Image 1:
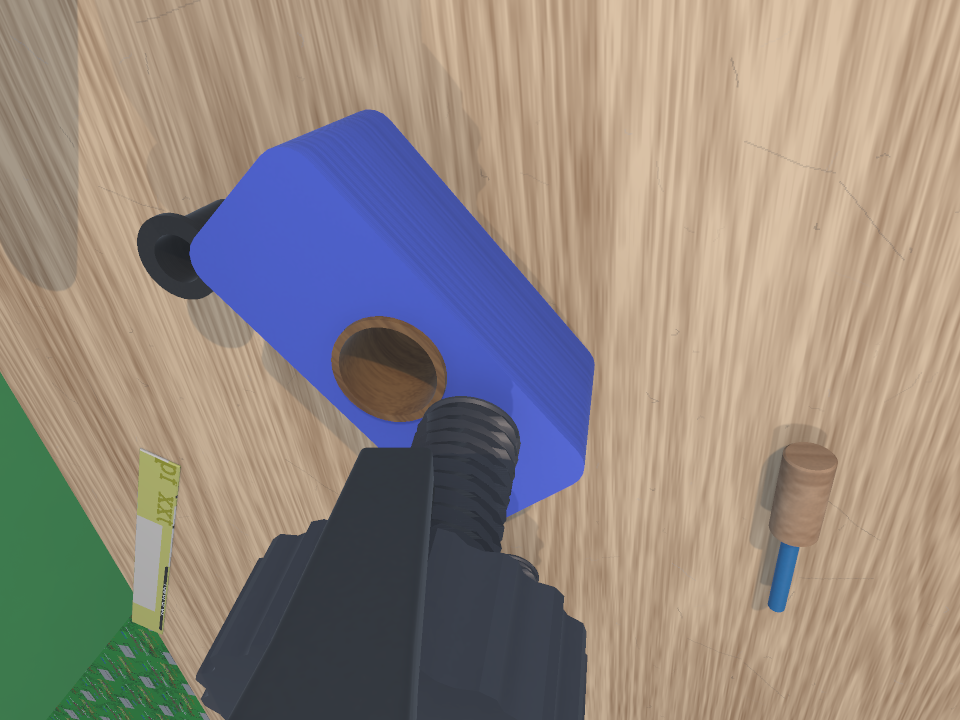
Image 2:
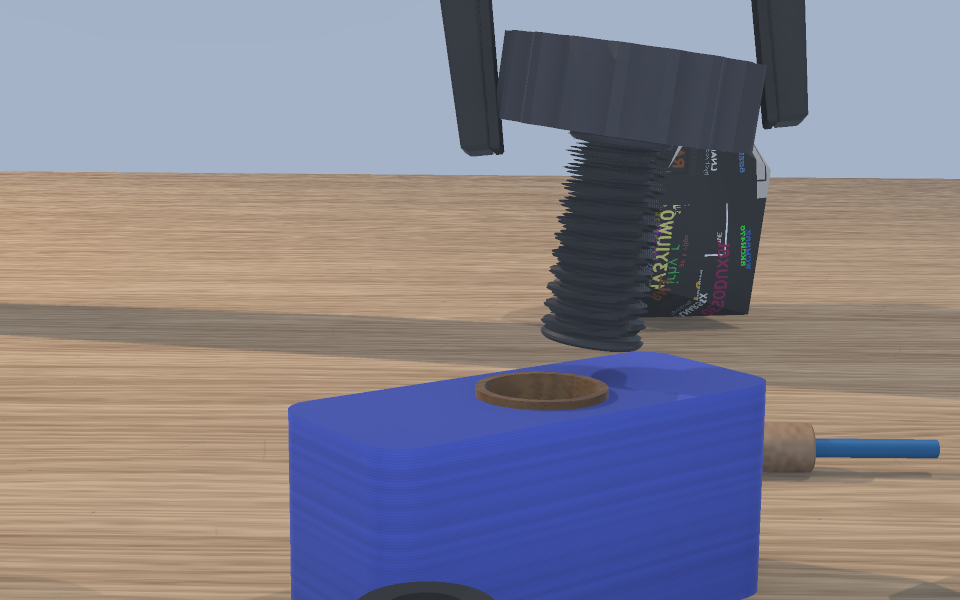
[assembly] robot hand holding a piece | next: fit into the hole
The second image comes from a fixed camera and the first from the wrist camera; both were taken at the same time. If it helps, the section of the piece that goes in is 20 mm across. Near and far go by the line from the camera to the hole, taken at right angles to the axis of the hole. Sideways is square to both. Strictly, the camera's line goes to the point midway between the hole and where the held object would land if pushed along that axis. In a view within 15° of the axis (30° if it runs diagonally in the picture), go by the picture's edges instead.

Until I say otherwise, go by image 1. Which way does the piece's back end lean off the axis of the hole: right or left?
Right
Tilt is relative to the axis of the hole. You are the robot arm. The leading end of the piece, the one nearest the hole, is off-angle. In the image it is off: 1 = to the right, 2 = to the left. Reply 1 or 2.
2
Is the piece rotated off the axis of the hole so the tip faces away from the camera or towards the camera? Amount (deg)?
Towards, 6°
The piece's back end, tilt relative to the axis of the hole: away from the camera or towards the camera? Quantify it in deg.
Away, 6°
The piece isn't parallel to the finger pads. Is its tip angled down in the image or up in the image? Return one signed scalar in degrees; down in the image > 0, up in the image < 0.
-13
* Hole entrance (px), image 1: (387, 373)
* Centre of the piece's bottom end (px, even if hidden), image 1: (470, 431)
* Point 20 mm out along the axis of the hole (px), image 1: (347, 434)
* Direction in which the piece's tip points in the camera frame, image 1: [0.19, -0.63, 0.76]
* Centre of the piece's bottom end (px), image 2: (590, 340)
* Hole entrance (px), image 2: (541, 386)
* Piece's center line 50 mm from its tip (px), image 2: (631, 74)
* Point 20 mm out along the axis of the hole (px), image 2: (543, 274)
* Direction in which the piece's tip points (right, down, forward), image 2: [-0.14, 0.98, 0.15]
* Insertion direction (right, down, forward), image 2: [-0.01, 0.99, 0.17]
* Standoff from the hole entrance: 5 mm
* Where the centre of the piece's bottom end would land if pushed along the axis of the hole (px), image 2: (590, 366)
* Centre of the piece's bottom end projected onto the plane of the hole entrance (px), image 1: (476, 417)
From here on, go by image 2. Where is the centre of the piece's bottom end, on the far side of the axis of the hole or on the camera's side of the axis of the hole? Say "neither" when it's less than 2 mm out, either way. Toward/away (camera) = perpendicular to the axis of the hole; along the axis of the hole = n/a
Far side
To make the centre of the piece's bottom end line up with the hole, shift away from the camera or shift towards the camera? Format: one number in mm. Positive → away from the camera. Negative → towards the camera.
-18
